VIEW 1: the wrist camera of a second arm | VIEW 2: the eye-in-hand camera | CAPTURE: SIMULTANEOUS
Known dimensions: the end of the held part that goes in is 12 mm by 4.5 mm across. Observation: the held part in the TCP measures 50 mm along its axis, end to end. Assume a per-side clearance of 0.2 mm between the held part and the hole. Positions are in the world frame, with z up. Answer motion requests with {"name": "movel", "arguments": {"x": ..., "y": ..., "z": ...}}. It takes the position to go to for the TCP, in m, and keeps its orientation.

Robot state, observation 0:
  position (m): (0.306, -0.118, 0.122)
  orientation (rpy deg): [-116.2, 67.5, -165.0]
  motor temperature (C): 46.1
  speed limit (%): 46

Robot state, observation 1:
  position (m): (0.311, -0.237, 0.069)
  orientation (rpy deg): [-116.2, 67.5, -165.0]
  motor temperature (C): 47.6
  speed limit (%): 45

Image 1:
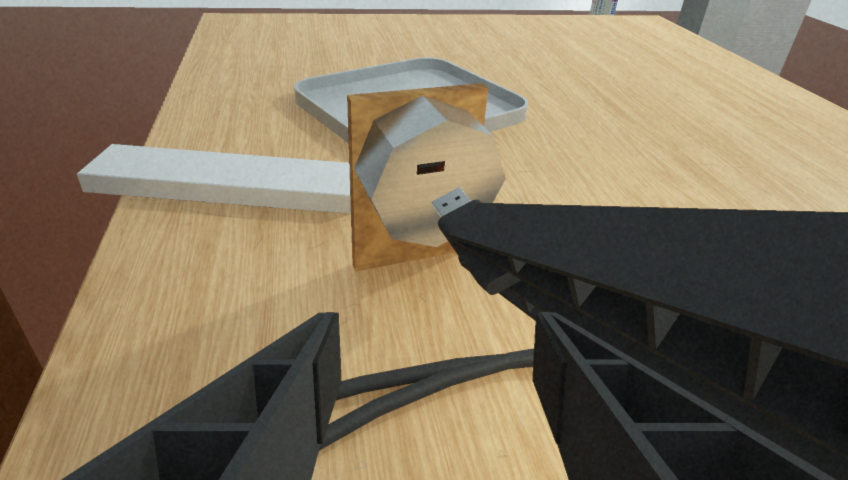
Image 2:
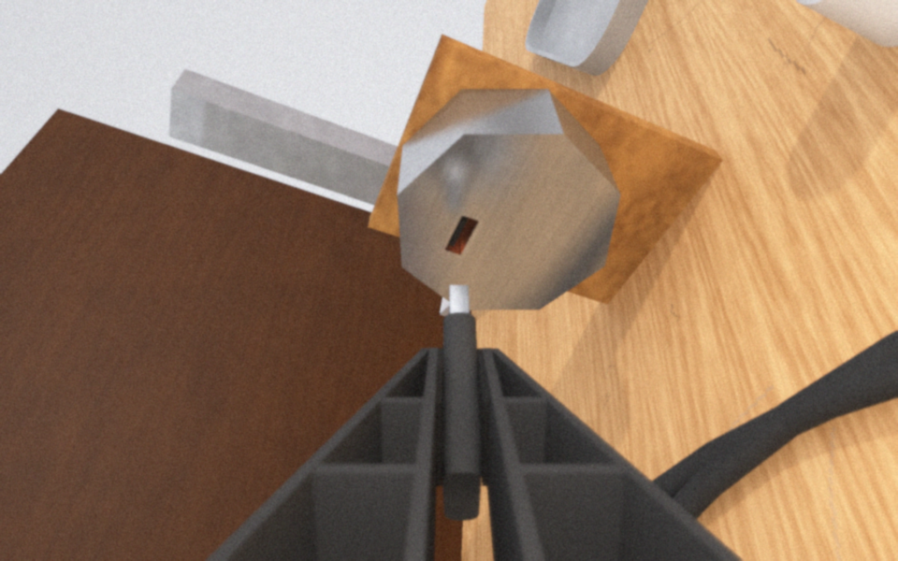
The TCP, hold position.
{"name": "movel", "arguments": {"x": 0.311, "y": -0.237, "z": 0.069}}
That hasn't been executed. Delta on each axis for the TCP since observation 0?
(0.005, -0.119, -0.053)
